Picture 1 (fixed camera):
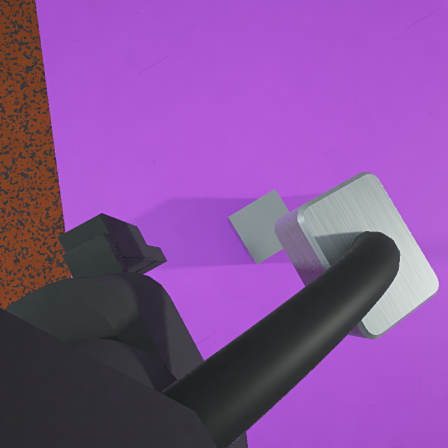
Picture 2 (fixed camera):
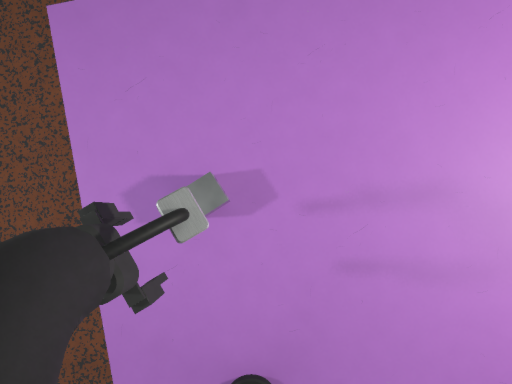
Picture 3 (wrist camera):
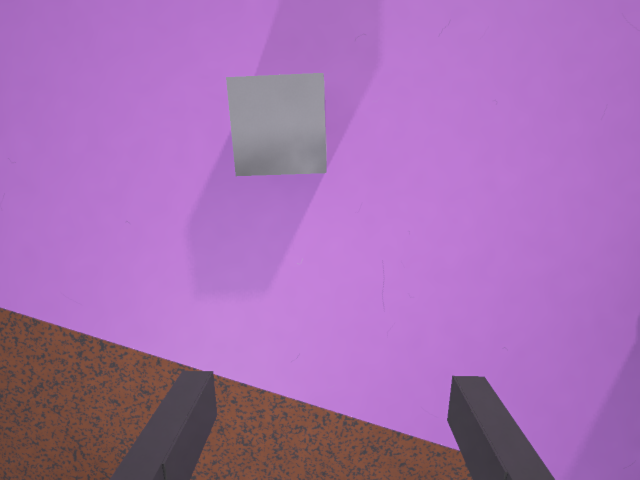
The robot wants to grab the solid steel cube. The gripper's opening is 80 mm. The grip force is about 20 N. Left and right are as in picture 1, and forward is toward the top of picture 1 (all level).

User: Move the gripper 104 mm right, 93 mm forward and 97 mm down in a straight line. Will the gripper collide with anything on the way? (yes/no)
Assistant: no
